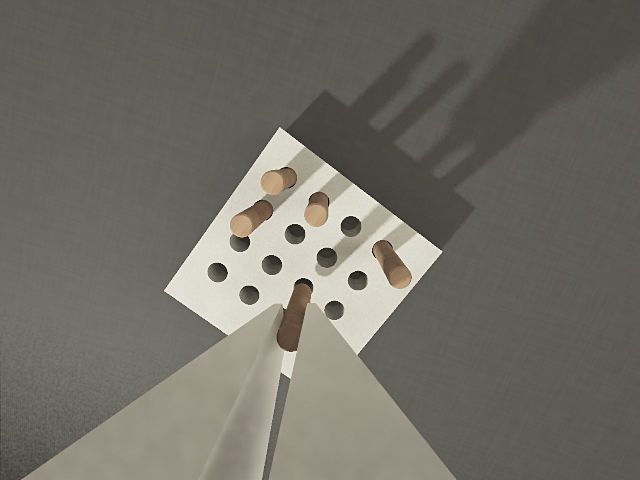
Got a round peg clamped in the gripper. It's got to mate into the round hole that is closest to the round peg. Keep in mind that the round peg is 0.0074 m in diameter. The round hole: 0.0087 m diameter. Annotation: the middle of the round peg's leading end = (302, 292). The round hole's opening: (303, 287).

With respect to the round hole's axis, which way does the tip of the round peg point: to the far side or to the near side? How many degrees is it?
7° to the far side

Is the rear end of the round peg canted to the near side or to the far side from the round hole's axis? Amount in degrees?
7° to the near side
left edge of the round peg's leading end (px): (294, 291)
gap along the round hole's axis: 8.9 mm
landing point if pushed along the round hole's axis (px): (303, 286)
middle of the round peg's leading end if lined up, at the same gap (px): (302, 294)
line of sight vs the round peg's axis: 11°
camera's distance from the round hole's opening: 17.6 cm
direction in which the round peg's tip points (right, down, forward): [0.01, -0.07, 1.00]
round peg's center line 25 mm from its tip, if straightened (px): (297, 314)
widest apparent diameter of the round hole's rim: 21 px
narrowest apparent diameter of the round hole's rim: 20 px

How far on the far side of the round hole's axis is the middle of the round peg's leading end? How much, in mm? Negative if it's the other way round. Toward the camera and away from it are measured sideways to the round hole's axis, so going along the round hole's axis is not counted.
-0.8

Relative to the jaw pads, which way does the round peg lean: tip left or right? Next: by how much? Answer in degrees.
1° left
